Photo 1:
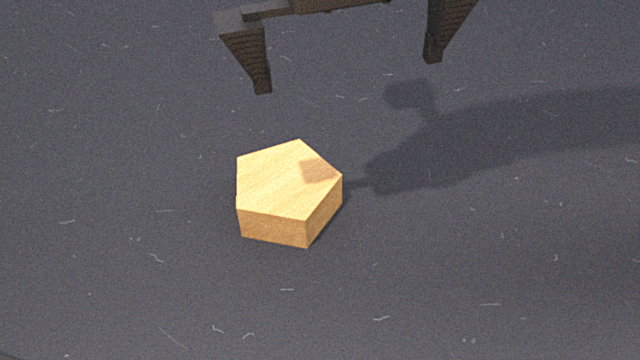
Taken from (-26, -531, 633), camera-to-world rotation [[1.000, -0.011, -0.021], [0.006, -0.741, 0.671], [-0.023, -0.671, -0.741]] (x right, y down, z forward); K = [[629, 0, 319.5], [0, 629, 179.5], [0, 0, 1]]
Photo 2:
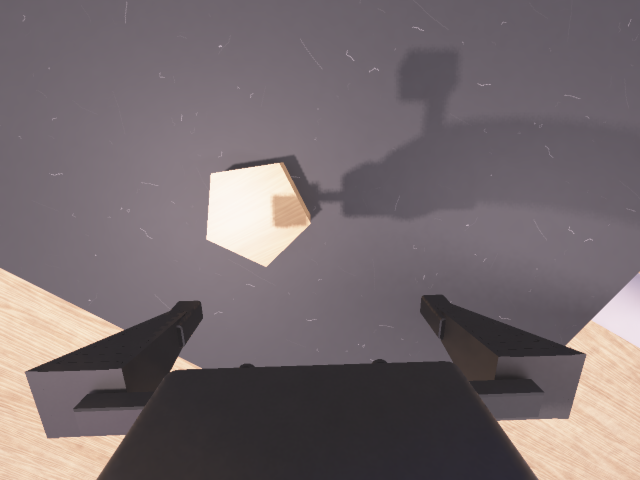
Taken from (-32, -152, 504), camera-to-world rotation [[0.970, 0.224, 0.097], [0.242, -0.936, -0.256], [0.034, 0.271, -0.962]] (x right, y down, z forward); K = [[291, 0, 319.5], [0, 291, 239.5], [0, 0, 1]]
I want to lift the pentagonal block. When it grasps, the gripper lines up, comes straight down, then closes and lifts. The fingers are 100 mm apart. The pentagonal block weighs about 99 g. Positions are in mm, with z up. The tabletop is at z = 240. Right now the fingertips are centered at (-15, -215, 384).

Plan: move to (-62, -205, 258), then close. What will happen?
It's held firmly, and lifts cleanly.

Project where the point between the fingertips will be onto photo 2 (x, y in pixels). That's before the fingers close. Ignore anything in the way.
(260, 212)

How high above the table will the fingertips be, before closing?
18 mm

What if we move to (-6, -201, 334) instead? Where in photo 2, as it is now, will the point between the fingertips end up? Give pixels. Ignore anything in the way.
(331, 249)

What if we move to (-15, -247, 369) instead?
(298, 345)

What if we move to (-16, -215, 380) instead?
(310, 302)

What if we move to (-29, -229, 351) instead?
(282, 294)
